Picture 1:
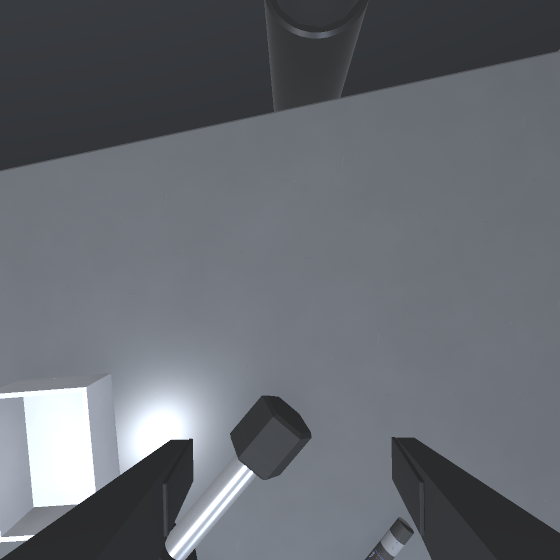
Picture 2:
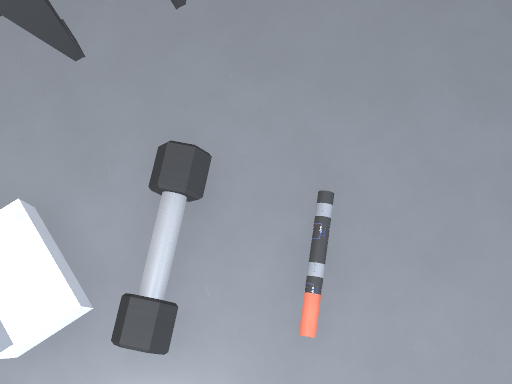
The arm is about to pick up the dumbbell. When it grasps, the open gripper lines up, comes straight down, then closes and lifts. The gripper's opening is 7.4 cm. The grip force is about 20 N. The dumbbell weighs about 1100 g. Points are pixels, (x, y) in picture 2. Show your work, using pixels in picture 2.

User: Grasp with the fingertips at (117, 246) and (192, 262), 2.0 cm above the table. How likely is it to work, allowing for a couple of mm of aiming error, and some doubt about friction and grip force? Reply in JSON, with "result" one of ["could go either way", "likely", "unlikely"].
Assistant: Way in: clear.
The fingers overlap it by 1.6 cm from their tips.
Width at the pads: 2.4 cm
Once gripped, the pads press on it head-on.
Weight: about 1100 g
Center of mass: (163, 245), 1.0 cm horizontally from the middle of where it's gripped
The pads can hold that.
Answer: {"result": "likely"}
